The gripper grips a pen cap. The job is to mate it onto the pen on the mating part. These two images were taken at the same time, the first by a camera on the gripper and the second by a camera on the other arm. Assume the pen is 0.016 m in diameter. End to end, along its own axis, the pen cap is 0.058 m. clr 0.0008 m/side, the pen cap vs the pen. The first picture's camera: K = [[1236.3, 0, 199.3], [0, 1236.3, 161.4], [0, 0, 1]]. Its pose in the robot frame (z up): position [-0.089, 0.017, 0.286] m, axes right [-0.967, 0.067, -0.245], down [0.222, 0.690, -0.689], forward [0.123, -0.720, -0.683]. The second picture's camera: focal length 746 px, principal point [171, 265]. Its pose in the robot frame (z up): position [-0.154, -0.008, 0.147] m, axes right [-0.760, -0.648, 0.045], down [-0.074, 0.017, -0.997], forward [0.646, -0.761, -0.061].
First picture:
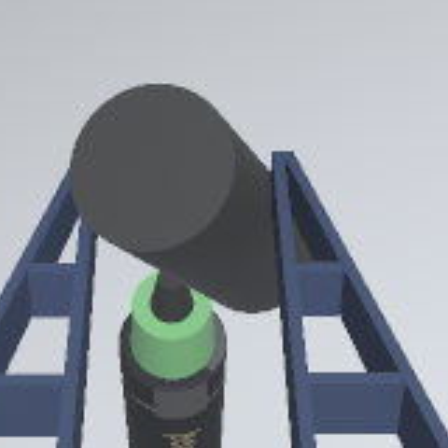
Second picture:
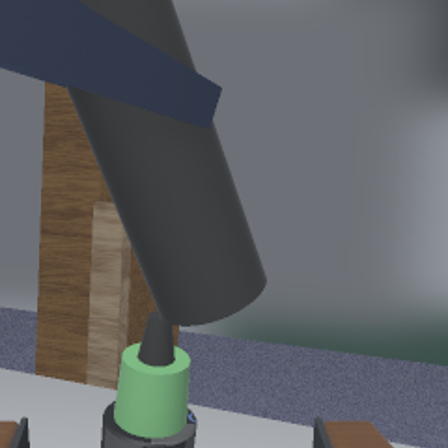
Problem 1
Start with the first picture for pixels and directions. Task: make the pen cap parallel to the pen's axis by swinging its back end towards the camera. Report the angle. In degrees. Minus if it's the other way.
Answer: -21

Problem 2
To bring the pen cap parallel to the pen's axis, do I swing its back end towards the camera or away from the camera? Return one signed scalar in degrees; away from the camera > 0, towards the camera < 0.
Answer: 21

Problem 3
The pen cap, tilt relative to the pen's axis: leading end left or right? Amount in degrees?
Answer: 15° right

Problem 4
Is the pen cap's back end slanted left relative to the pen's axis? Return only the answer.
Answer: yes

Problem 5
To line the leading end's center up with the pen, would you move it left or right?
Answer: left
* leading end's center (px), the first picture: [253, 249]
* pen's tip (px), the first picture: [171, 277]
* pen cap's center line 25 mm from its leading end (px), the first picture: [216, 219]
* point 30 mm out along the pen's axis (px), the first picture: [168, 179]
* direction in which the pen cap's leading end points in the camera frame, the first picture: [0.26, 0.24, 0.93]
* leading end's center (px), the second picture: [212, 295]
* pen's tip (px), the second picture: [160, 316]
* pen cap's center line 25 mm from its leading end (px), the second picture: [167, 175]
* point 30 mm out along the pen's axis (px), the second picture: [174, 174]
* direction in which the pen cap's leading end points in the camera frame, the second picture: [0.34, 0.86, 0.37]
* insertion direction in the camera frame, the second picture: [-0.09, 0.93, 0.36]
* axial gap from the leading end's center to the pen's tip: 9.9 mm
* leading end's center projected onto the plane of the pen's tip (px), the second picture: [206, 342]
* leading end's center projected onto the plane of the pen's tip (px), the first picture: [251, 279]

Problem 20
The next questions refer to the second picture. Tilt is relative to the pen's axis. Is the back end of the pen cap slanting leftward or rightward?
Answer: It slants leftward.

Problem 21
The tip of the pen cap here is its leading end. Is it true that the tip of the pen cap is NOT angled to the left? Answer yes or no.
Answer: yes
